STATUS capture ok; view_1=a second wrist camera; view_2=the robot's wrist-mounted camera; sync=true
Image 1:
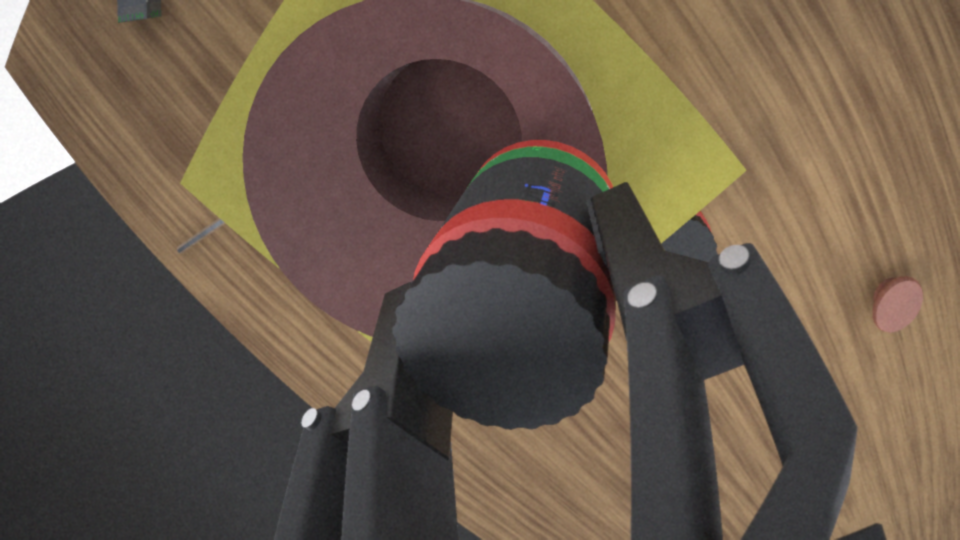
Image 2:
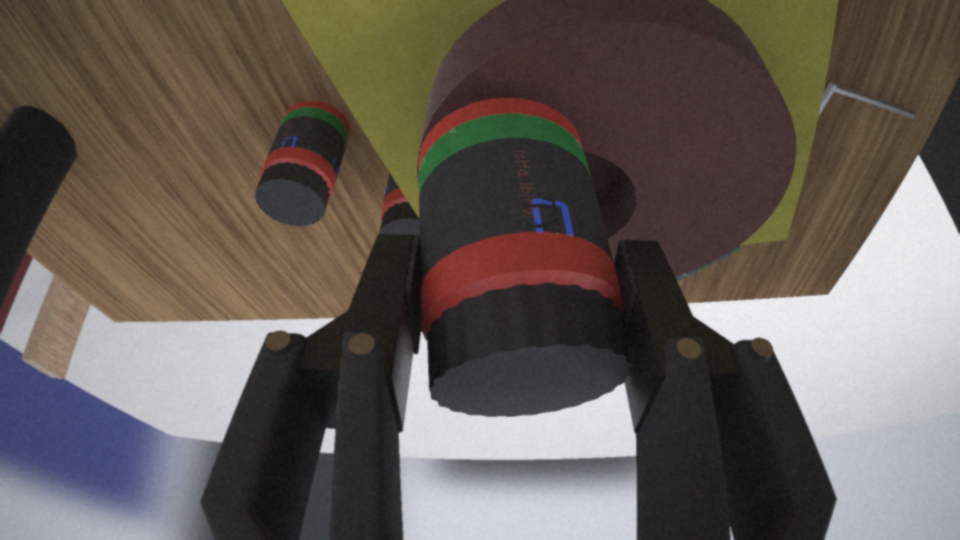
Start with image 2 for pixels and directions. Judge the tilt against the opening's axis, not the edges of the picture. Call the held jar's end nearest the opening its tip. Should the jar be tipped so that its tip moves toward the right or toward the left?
Its tip should move toward the right.
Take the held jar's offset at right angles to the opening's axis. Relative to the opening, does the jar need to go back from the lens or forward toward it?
Back from the lens, 31.9 mm.
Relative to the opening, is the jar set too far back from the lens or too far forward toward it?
Too far forward toward the lens, 31.9 mm.
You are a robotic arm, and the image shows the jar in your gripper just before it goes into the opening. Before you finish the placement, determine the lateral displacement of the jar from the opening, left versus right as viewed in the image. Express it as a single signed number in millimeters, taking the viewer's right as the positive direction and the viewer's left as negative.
-16.7 mm
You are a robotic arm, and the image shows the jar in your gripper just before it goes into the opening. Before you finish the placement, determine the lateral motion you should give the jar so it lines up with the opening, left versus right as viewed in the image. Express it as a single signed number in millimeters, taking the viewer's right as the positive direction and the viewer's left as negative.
+16.7 mm
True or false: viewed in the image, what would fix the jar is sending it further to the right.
True
